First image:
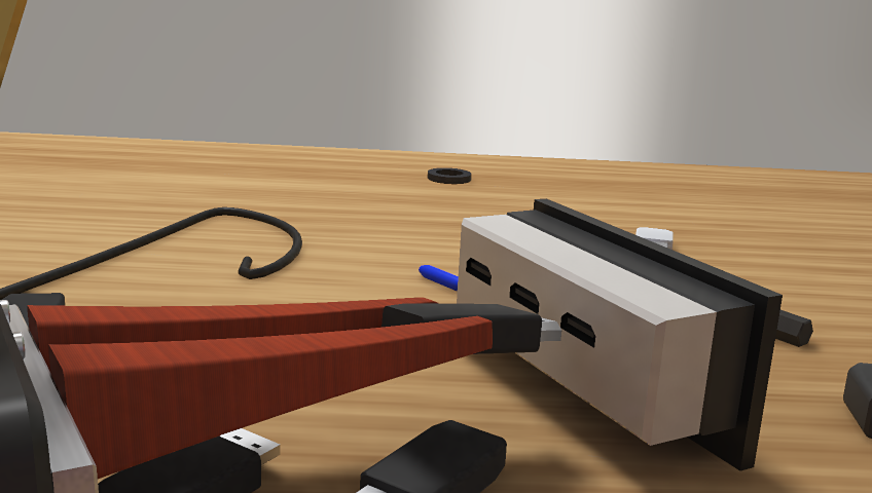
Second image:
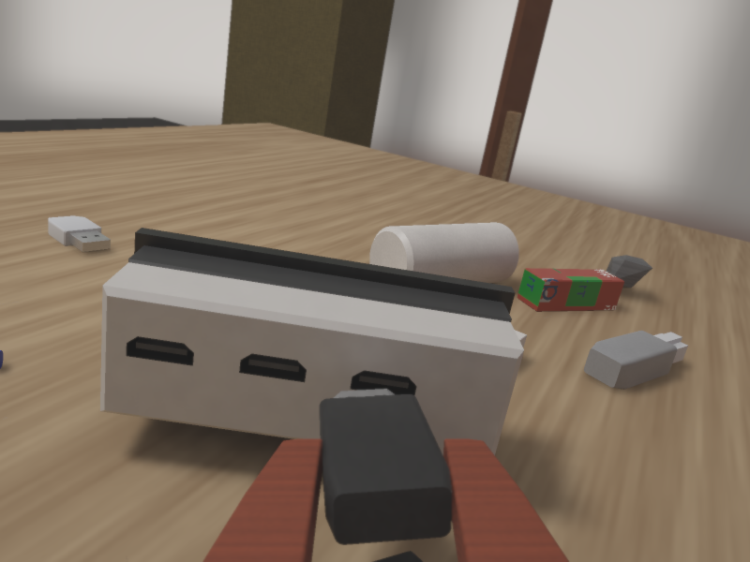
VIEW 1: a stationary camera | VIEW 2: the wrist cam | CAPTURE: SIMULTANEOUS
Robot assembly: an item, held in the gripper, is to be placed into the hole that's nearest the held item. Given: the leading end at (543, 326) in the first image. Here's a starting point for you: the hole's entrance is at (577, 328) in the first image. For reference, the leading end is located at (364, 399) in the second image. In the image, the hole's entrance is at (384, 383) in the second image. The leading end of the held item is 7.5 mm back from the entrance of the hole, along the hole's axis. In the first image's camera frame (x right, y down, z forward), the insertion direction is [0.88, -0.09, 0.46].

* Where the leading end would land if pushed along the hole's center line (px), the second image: (364, 381)
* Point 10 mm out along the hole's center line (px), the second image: (384, 407)
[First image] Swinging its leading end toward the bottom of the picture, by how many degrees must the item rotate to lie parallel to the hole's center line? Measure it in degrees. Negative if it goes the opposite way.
-6
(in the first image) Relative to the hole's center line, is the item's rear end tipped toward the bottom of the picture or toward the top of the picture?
Up
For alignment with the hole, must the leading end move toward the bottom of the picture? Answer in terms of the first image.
Yes
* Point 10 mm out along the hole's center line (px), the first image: (545, 333)
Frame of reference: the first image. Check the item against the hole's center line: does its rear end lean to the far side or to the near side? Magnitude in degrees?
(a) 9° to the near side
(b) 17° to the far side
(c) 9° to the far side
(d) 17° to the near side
a
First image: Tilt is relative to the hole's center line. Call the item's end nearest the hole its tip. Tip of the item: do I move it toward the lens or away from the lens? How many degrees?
Toward the lens, 9°
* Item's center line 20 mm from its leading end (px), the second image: (374, 442)
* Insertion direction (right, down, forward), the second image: [0.00, -0.35, 0.94]
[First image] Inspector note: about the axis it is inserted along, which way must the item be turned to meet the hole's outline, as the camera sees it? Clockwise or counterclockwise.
clockwise
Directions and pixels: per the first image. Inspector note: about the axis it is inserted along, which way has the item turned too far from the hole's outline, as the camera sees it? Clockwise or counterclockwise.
counterclockwise
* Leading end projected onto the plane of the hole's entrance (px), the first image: (567, 323)
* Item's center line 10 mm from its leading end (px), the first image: (513, 327)
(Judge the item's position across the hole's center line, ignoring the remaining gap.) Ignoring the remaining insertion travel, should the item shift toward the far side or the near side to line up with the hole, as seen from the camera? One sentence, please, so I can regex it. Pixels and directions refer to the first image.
It should shift toward the near side.
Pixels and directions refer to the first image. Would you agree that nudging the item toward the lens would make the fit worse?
No
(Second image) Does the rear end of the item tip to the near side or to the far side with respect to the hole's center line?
Near side
